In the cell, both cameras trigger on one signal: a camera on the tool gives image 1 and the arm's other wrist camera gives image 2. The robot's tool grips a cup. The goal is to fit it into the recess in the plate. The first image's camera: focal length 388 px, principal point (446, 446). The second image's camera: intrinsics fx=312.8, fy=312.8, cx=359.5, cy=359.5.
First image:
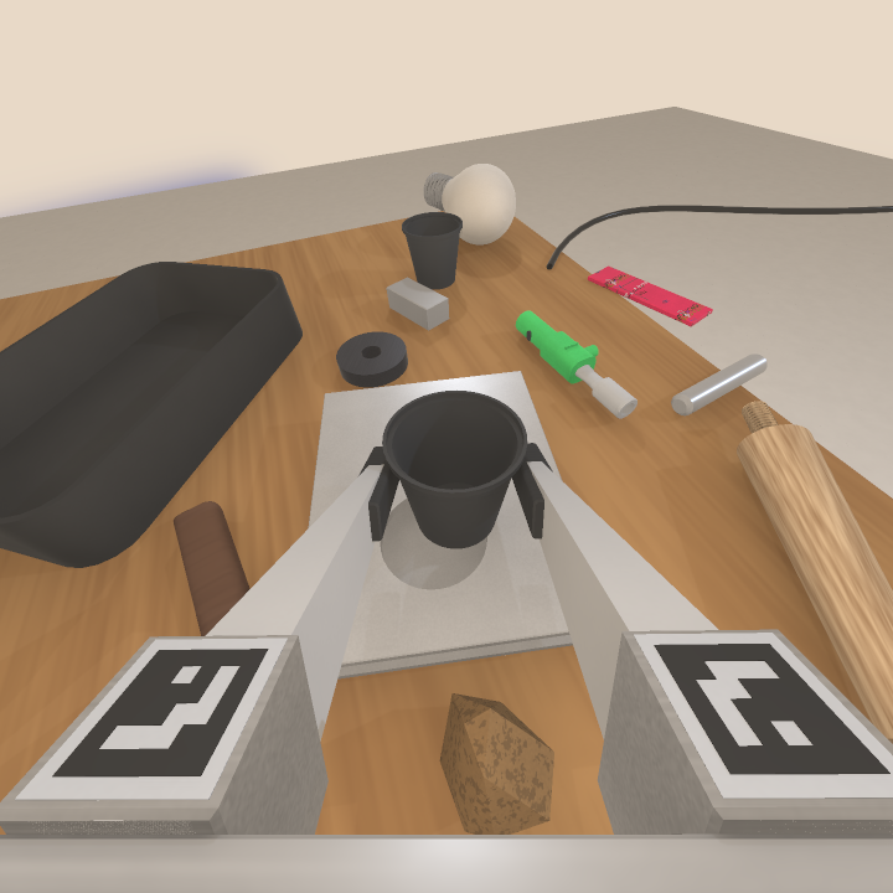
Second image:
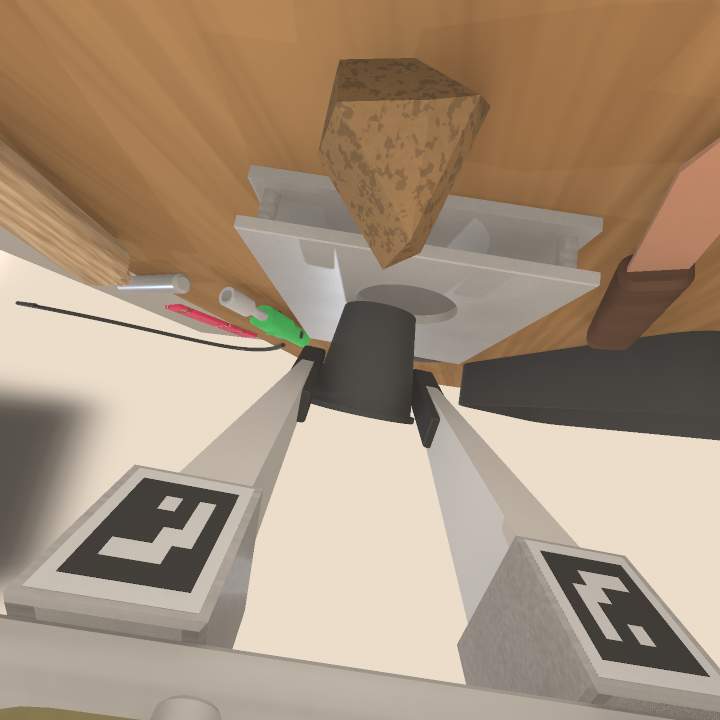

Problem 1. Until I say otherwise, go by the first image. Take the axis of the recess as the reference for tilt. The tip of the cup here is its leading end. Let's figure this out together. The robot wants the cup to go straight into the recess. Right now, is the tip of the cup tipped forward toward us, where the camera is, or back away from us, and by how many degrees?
Forward toward us, 4 degrees.
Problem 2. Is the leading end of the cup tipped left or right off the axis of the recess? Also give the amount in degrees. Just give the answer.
Left, 1°
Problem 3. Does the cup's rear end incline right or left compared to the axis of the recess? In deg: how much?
Right, 1°
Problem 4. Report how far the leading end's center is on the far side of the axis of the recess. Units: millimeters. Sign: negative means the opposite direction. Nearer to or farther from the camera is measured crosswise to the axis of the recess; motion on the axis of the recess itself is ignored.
+7
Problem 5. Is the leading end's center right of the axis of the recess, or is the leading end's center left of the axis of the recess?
Right
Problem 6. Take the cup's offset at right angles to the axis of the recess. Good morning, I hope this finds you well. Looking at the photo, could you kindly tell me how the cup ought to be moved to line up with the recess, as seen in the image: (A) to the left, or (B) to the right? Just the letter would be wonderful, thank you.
A
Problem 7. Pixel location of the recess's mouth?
(433, 535)
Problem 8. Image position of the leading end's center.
(456, 513)
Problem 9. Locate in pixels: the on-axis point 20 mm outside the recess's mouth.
(428, 506)
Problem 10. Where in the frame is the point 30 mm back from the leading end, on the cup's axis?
(454, 456)
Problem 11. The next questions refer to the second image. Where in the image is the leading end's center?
(380, 313)
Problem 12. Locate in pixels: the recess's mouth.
(405, 306)
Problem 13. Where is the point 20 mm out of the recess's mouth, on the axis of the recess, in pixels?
(396, 358)
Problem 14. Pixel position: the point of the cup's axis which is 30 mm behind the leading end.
(364, 388)
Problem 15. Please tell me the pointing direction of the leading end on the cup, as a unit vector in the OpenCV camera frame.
[0.21, -0.97, 0.10]
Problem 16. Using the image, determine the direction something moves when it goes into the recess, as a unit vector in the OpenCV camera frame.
[0.18, -0.97, 0.18]
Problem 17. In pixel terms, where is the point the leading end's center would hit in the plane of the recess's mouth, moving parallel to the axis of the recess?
(380, 308)
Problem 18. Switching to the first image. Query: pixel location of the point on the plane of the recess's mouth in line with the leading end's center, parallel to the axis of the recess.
(456, 515)
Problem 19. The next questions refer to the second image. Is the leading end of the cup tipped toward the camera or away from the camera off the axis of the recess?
Toward
